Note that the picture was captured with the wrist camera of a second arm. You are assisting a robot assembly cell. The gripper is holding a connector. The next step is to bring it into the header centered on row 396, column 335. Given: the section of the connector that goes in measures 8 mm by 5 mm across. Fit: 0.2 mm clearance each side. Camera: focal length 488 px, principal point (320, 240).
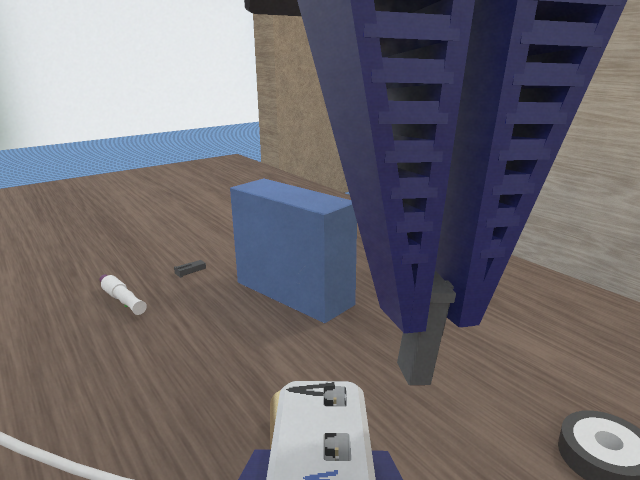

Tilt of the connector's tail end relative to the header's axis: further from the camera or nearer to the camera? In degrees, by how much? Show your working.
Leading end at (413, 374)
10 mm back along its center line: (422, 332)
If it were straight, that would be at (416, 330)
The difference has a component of 1.9 px nearer to the camera
At about 2.18 px/mm, that's 1.9 / 2.18 = 0.9 mm
Its tail end leans asin(0.9 / 10) = 5° that way, so its leading end points further from the camera
Final answer: 5° nearer
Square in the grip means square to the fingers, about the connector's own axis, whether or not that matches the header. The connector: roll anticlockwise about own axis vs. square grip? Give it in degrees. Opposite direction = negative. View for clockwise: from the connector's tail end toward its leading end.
-5
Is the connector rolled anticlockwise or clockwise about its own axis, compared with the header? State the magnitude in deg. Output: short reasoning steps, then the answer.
Across its leading end, its midline runs from (402, 374) to (424, 373)
Matched to the header, that would run from (401, 372) to (425, 375)
So it's rolled about 10° anticlockwise
Final answer: 10° anticlockwise
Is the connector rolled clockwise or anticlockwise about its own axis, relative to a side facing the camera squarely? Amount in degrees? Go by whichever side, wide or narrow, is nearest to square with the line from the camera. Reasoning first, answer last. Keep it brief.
Across its leading end, its midline runs from (402, 374) to (424, 373)
Square to the camera, that would run from (401, 370) to (425, 377)
So it's rolled about 26° anticlockwise
Final answer: 26° anticlockwise
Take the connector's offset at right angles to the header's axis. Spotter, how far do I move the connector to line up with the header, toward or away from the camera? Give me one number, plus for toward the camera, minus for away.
-7.9 mm
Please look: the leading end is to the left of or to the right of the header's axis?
right
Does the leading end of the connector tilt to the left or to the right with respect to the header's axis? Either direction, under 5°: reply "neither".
left
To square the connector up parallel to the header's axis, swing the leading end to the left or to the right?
right
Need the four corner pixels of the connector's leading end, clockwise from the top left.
(396, 362), (418, 362), (431, 386), (408, 386)
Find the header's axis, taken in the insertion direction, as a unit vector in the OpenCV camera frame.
[-0.01, 0.97, 0.26]
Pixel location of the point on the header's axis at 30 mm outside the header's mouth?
(337, 275)
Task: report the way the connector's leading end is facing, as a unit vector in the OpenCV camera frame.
[-0.11, 0.93, 0.36]
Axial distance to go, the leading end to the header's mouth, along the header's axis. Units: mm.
11.7 mm
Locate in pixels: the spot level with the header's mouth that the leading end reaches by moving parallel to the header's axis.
(410, 422)
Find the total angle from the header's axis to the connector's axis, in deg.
8
